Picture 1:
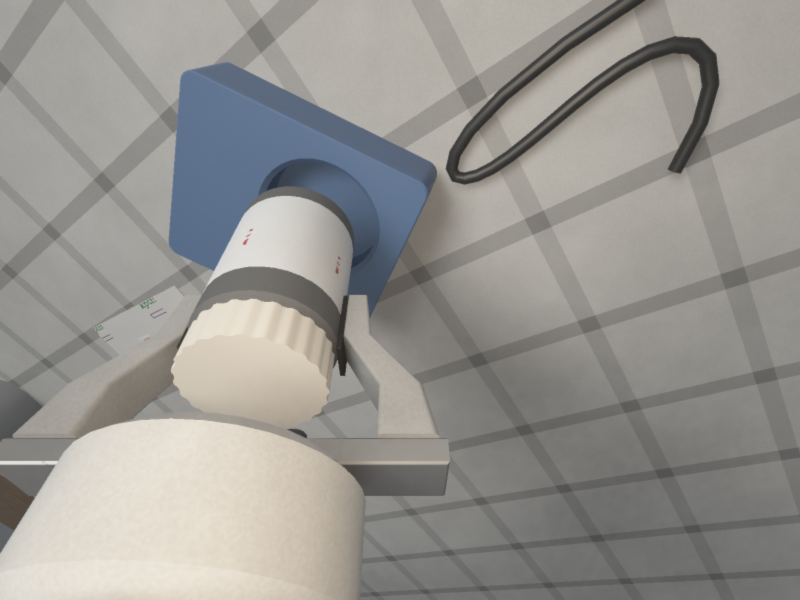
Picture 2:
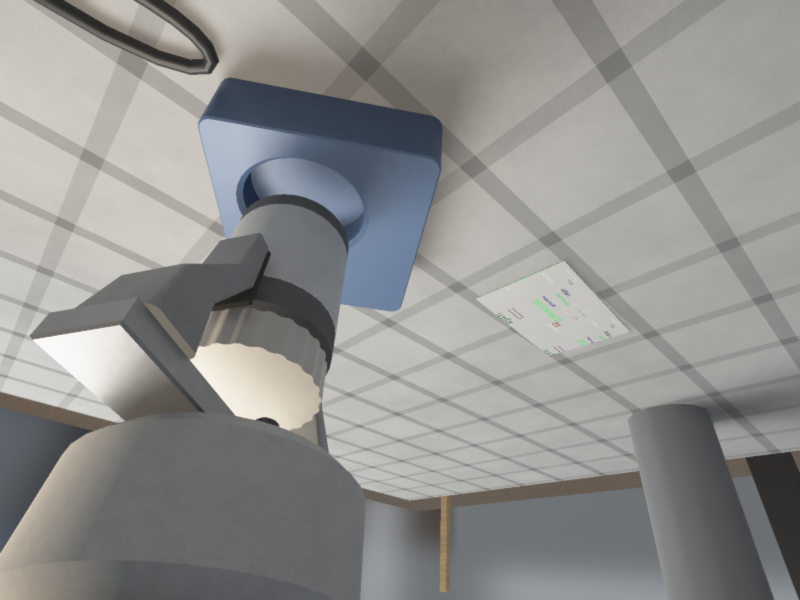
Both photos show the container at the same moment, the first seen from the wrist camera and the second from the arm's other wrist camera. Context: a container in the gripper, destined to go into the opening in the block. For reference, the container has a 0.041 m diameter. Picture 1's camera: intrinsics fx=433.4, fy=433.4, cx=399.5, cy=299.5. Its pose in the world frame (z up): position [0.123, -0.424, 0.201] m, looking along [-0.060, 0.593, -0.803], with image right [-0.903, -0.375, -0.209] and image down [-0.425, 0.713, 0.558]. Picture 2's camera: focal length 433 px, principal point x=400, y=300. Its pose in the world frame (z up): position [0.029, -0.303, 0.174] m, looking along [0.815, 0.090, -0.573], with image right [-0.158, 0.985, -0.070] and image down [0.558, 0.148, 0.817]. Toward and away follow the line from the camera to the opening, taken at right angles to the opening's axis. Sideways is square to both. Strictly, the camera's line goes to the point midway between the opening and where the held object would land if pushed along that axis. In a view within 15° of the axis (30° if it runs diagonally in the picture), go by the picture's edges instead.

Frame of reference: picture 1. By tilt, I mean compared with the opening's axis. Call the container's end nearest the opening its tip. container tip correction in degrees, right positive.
14

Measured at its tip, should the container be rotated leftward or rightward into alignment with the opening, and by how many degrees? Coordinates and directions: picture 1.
Rightward, 14°
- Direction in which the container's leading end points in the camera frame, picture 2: [0.00, -0.66, 0.75]
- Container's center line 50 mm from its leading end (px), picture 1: x=270, y=329
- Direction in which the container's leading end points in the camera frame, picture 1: [0.00, -0.66, 0.75]
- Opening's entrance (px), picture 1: x=317, y=223
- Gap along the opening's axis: 13.3 mm
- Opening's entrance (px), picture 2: x=303, y=212
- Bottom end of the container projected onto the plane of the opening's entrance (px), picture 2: x=302, y=215
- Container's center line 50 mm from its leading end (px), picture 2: x=264, y=336
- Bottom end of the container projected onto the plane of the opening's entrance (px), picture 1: x=313, y=219
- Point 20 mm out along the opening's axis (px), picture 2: x=292, y=250

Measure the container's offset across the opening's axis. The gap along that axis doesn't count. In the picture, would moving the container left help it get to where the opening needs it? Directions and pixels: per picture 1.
No

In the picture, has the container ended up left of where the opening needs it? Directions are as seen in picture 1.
Yes
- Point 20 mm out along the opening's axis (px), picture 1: x=297, y=246
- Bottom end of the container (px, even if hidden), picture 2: x=295, y=240
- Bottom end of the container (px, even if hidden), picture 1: x=300, y=234

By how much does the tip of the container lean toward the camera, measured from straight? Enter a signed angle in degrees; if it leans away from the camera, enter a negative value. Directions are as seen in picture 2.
-14°

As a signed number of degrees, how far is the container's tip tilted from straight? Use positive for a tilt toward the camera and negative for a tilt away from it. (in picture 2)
-14°
